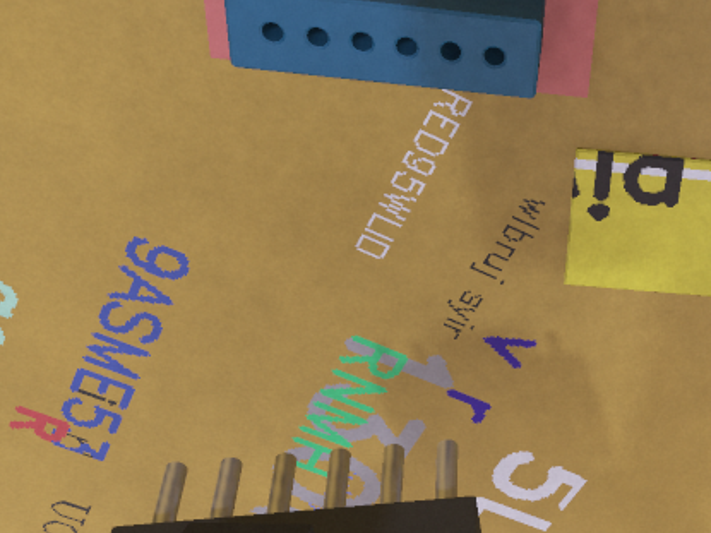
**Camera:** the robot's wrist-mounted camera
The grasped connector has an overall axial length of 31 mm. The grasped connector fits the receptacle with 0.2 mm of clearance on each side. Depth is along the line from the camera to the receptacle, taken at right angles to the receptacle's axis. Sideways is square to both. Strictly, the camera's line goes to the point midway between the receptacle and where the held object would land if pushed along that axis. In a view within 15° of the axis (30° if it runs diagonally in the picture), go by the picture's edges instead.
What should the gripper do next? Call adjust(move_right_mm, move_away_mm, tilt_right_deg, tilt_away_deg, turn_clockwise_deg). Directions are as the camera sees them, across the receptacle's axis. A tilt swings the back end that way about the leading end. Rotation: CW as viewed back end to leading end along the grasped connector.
adjust(-5.6, -18.9, -6, -1, 8)
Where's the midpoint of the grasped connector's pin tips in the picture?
(313,457)
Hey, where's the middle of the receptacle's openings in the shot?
(383,45)
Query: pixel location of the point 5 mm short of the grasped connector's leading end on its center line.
(307,499)
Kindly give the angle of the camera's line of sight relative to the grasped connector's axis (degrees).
51
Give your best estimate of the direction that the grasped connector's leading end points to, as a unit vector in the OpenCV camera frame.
[-0.10, -0.67, 0.74]
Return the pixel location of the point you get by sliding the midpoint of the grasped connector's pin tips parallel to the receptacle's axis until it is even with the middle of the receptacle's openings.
(390,186)
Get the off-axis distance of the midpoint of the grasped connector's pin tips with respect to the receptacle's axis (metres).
0.0197
